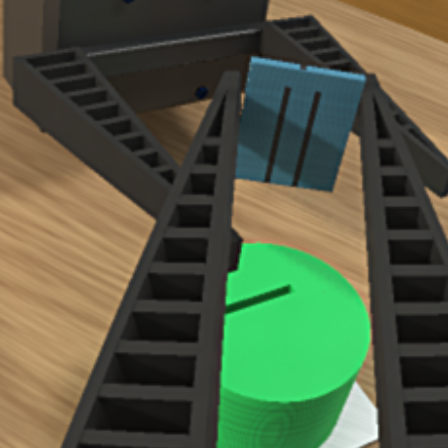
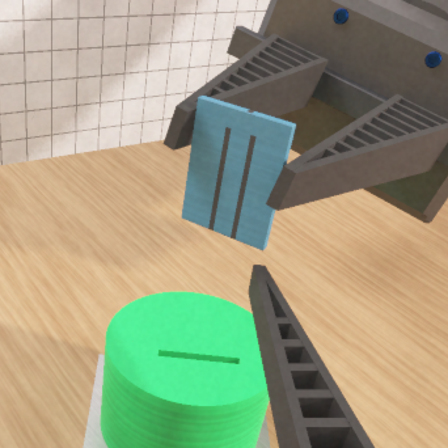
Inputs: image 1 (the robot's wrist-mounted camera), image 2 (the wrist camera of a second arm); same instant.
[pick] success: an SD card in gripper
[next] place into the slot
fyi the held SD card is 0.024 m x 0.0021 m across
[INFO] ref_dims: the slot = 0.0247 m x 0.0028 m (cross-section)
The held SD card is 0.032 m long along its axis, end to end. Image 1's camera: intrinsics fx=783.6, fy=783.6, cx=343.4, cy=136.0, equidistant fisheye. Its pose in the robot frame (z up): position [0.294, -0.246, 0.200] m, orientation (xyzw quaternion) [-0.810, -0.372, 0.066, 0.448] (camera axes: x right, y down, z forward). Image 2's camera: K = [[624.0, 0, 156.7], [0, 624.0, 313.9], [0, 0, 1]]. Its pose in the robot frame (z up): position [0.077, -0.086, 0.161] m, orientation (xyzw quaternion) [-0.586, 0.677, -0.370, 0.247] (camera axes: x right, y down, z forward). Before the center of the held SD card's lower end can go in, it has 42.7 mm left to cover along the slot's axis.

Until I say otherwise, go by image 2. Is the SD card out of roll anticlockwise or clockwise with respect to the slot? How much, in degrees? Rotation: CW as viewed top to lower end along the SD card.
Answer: clockwise, 31°
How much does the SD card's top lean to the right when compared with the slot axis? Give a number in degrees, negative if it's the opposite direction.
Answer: 0
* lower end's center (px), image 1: [281, 182]
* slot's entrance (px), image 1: [254, 300]
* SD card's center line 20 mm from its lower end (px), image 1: [297, 114]
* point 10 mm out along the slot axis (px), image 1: [259, 276]
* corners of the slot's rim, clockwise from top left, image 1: [210, 310], [290, 284], [295, 291], [215, 317]
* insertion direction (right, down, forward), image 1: [-0.23, 0.77, 0.59]
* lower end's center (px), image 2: [222, 232]
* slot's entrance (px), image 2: [199, 357]
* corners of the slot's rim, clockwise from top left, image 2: [158, 349], [239, 358], [240, 364], [158, 355]
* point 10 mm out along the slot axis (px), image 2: [204, 331]
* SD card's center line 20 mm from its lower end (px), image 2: [236, 159]
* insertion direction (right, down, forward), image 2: [-0.10, 0.79, 0.60]
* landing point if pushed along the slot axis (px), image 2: [199, 357]
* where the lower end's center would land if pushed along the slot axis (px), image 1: [253, 300]
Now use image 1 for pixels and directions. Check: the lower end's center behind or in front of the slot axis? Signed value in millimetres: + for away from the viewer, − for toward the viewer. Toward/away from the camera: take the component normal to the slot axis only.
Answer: 0.1
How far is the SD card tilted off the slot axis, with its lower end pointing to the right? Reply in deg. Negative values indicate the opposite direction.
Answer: 0
